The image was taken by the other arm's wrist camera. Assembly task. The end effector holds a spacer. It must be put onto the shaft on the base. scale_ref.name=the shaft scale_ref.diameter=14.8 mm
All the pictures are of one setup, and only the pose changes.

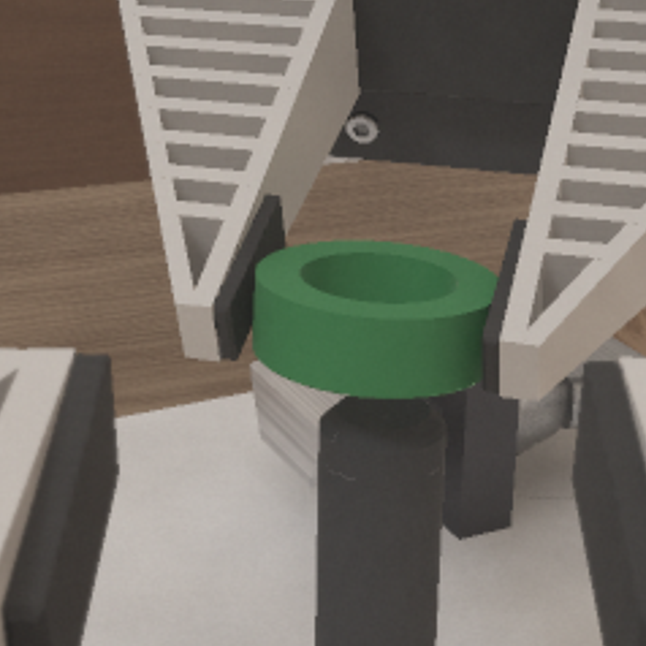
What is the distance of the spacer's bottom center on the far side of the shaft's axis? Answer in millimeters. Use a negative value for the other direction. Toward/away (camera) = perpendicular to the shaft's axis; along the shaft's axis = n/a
-1.1

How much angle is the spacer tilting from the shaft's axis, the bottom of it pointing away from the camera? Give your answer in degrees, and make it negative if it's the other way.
-2

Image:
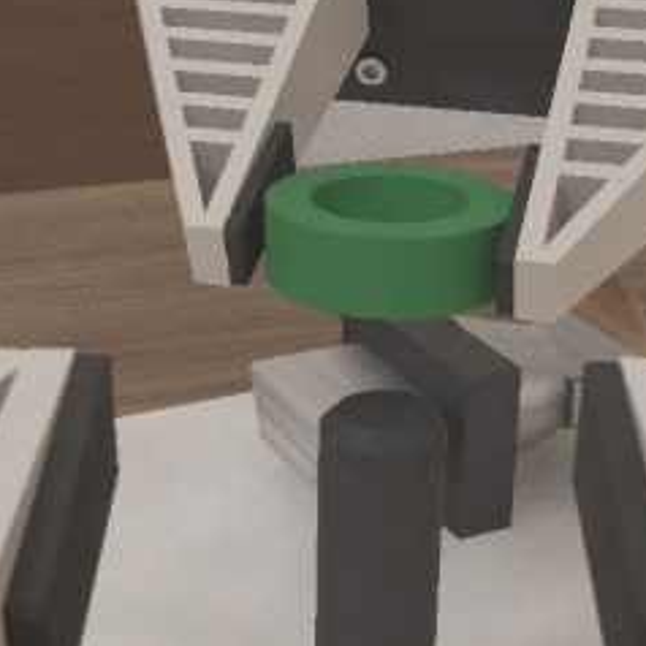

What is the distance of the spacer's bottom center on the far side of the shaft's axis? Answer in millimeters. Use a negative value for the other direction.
0.0

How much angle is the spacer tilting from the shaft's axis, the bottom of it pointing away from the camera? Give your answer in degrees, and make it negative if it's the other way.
0

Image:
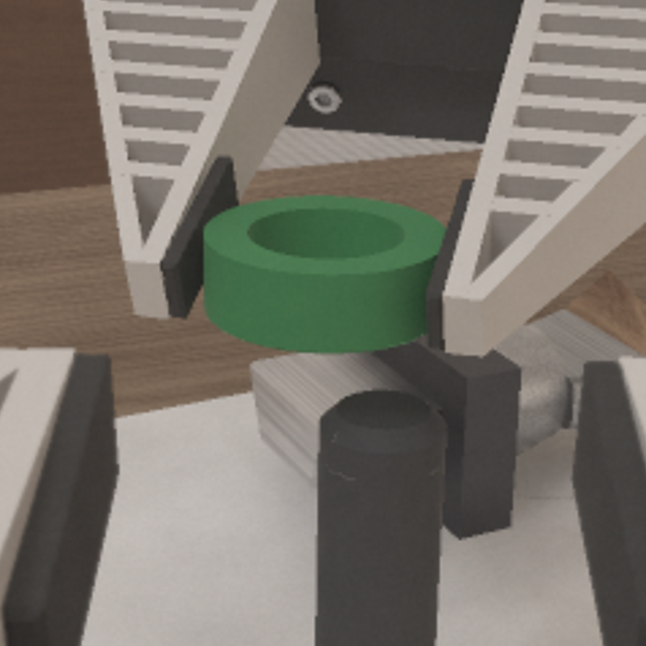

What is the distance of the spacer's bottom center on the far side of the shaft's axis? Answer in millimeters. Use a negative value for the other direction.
1.8

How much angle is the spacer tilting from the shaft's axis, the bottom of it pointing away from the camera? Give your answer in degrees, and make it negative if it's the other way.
0

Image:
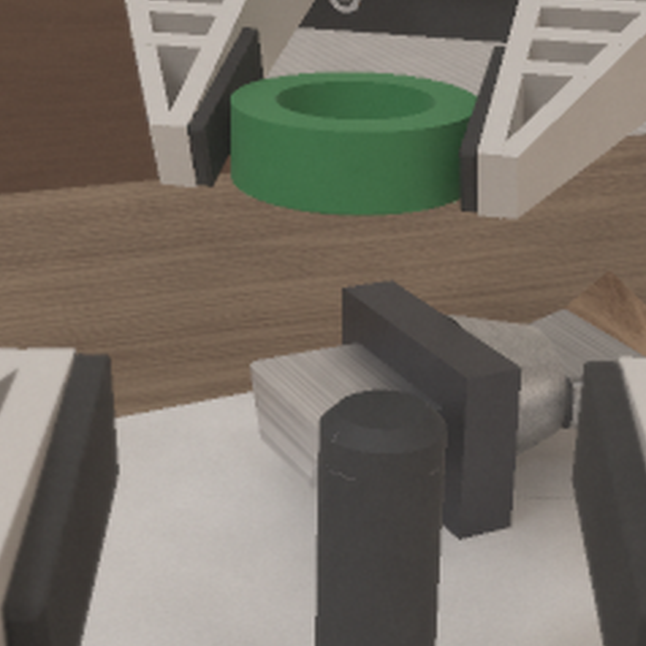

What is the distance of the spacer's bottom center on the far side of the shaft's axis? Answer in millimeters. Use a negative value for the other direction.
4.2

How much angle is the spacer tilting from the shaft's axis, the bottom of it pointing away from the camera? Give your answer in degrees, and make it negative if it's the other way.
0

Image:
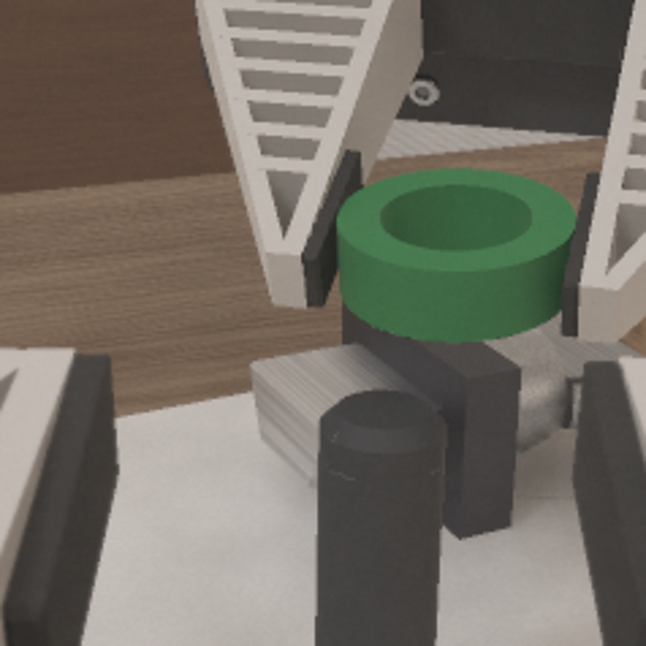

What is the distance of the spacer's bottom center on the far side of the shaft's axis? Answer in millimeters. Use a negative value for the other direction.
9.3

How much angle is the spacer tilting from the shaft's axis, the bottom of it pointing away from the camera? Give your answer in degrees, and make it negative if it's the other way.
7

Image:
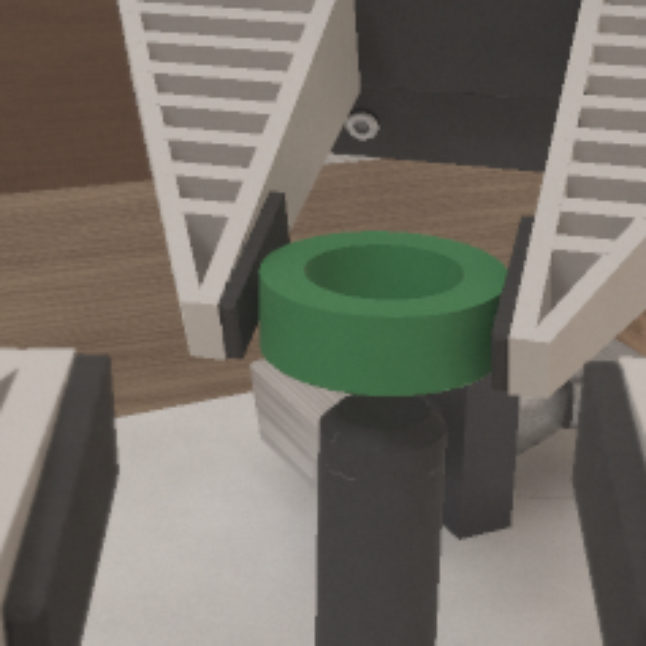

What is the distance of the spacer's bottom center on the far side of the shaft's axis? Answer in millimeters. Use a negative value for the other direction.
-2.1

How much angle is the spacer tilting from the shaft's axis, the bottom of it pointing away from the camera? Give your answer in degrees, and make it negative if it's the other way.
0

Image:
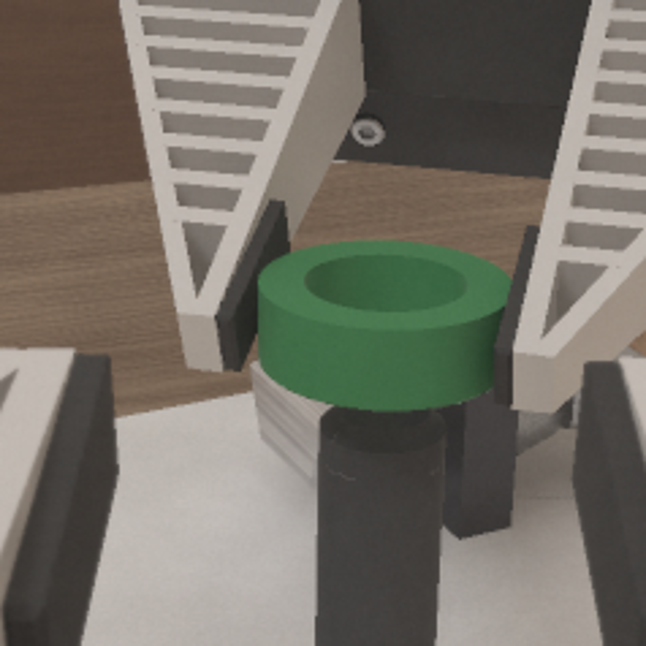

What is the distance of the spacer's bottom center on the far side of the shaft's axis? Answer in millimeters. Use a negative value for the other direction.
-6.4

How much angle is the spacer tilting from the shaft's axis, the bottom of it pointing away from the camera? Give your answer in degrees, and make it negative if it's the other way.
0

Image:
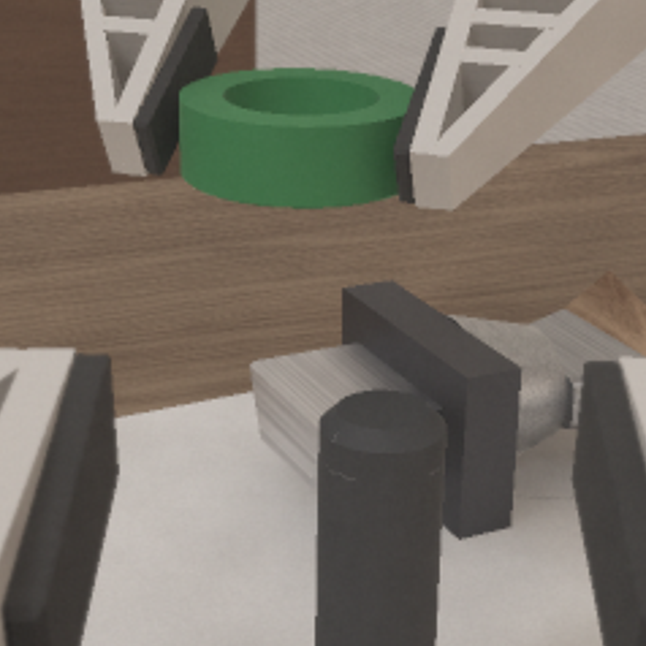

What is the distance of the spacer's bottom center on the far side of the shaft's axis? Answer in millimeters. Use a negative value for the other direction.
8.8

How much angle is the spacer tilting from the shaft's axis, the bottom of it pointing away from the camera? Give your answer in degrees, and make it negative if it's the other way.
0
